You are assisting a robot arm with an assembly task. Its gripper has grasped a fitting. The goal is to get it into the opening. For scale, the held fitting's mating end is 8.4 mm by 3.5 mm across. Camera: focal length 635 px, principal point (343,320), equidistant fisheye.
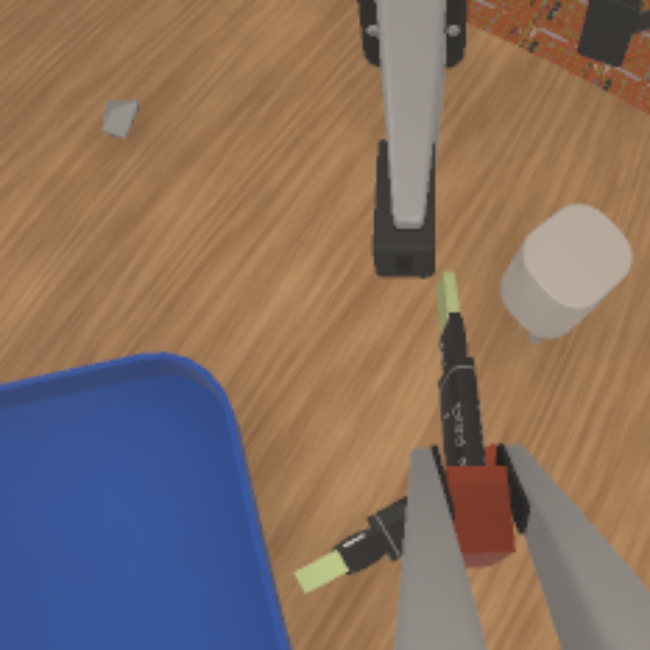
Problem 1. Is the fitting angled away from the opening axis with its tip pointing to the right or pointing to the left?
Left

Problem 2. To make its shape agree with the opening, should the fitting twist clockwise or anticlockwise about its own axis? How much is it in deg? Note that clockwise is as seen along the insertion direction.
Hard to tell from this view: probably between 8.0 deg clockwise and 38.0 deg anticlockwise. A closer look or another angle would help.

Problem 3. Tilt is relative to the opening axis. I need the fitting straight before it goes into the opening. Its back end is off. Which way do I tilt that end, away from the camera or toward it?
Away from the camera.

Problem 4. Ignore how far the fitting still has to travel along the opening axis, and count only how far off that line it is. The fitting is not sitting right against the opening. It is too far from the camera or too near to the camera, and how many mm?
Too far from the camera, by 6.3 mm.

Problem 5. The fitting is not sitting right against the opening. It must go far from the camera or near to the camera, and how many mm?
Near to the camera, by 6.3 mm.

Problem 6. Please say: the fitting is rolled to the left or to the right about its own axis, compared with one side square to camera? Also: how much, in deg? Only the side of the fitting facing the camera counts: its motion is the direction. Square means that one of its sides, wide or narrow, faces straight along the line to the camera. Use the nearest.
Hard to tell from this view: somewhere between 7.0 deg right and 54.0 deg right. I'd look again from closer, or from another side.

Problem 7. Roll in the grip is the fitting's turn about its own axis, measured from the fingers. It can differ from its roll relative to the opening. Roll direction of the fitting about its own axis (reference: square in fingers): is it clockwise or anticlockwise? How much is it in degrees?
Hard to tell from this view: somewhere between 11.0 deg clockwise and 35.0 deg anticlockwise. A closer look or another angle would help.

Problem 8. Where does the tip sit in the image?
(445,279)

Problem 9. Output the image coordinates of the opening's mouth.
(404,264)

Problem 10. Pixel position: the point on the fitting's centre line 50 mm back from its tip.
(462,438)

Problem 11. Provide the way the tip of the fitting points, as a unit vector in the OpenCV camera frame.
[-0.01, -0.84, 0.54]

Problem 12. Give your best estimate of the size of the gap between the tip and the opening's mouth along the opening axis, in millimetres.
1.4 mm

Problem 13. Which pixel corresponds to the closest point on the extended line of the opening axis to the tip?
(404,269)

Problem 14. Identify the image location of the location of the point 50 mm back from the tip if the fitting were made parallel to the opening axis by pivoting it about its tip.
(442,448)

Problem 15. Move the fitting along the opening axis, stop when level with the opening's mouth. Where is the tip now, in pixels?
(445,275)
